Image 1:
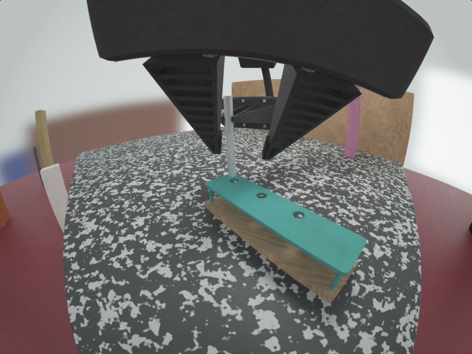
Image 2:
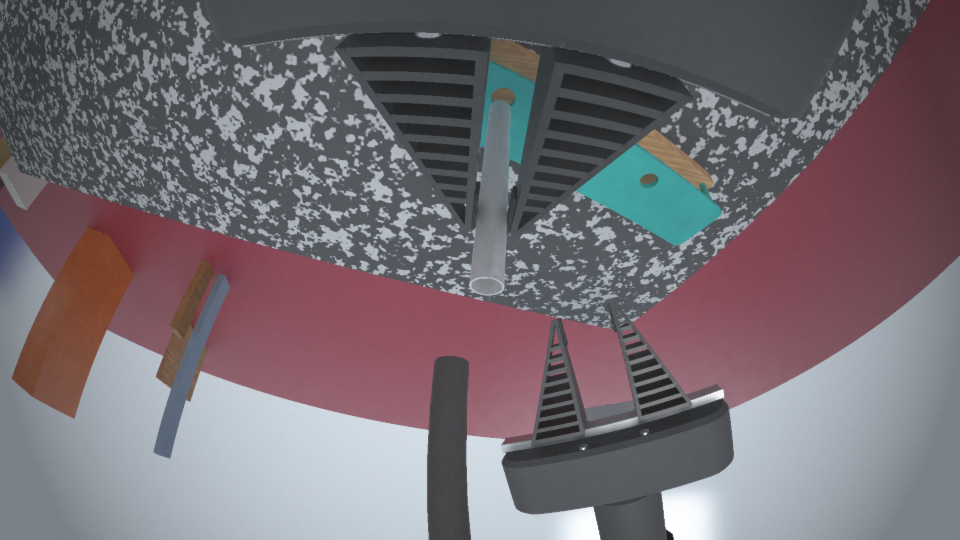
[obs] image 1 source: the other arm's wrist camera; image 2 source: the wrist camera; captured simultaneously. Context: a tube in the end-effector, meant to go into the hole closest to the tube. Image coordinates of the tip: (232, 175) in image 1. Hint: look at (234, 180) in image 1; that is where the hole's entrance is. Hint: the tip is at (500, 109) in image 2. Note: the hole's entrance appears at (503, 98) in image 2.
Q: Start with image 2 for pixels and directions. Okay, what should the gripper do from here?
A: Move the tube 1.3 mm right and 1.8 mm closer to the camera. Then guide it straight in.
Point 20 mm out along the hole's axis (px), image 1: (233, 166)
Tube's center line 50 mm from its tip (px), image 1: (230, 137)
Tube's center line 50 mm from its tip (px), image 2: (495, 174)
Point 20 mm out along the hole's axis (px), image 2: (502, 118)
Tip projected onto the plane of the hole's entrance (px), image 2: (500, 101)
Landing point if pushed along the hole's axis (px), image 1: (232, 180)
